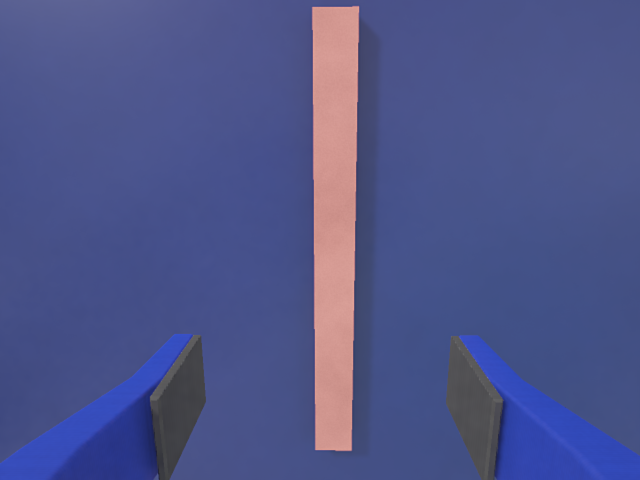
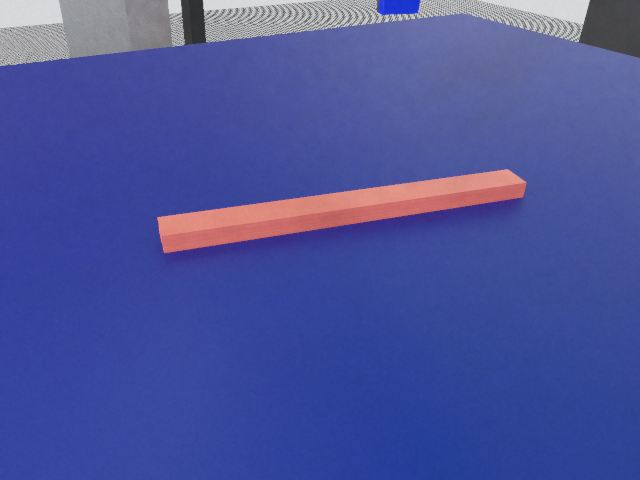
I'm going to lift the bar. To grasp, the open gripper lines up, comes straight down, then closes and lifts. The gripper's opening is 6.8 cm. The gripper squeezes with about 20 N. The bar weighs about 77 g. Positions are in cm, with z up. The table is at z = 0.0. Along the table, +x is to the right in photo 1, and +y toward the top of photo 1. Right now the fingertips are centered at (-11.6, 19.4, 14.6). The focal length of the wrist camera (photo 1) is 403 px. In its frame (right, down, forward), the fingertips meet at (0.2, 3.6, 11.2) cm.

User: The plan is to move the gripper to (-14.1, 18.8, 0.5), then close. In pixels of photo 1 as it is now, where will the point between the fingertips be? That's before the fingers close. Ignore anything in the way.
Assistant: (285, 255)

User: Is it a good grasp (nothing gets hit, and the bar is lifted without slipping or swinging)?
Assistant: No

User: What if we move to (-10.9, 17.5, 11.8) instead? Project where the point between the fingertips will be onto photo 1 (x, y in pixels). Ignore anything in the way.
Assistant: (343, 375)

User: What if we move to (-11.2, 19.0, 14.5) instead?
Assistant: (337, 379)

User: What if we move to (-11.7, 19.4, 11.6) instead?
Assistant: (320, 323)

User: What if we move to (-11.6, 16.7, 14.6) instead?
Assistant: (325, 452)

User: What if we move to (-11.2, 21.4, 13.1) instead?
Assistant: (337, 282)
